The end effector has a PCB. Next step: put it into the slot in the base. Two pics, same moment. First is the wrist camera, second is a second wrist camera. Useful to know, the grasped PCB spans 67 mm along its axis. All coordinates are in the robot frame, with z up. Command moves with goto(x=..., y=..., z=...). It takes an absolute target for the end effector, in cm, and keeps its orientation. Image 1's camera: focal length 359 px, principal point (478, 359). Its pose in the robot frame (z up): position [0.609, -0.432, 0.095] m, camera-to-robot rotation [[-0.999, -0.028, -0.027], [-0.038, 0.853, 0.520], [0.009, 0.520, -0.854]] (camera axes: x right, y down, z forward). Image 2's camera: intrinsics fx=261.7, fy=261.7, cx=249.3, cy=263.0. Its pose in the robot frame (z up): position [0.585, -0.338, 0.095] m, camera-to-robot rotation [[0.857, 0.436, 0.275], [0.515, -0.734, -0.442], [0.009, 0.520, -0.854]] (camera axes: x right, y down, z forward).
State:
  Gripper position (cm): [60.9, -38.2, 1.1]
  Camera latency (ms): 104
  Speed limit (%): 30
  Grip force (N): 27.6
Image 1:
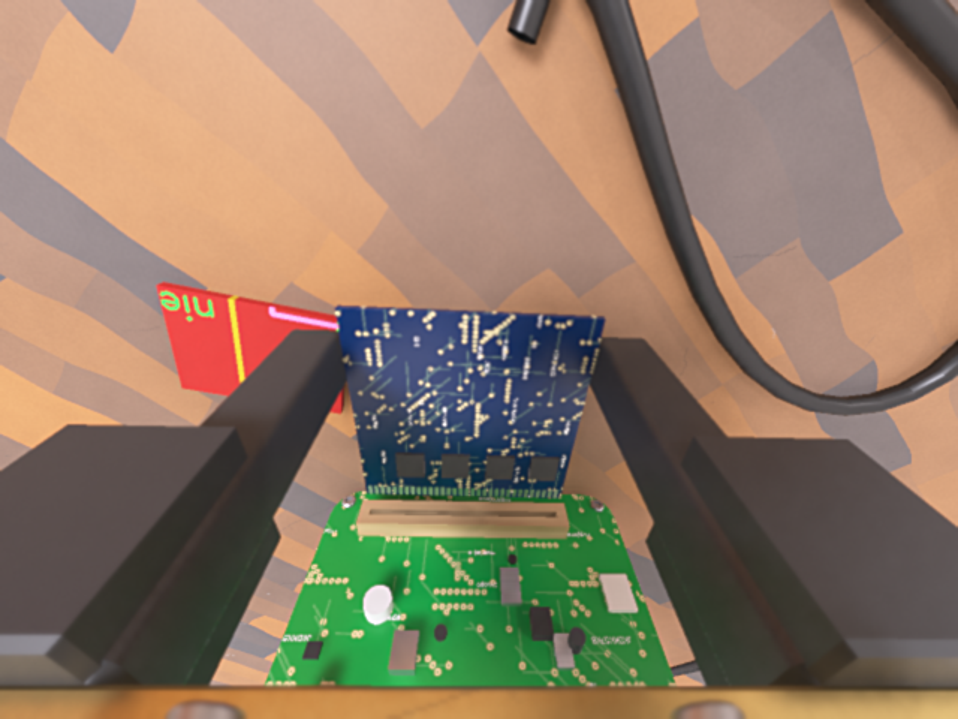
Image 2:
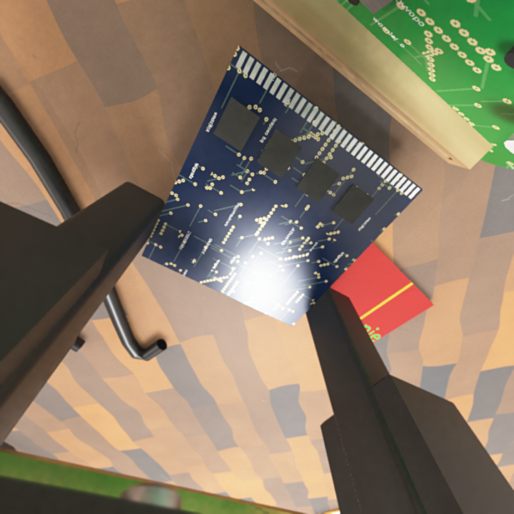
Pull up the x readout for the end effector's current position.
60.9
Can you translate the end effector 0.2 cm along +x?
goto(x=61.1, y=-38.2, z=1.1)
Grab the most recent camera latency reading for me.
104 ms
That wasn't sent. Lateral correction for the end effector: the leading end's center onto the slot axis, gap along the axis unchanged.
goto(x=60.9, y=-38.2, z=1.1)
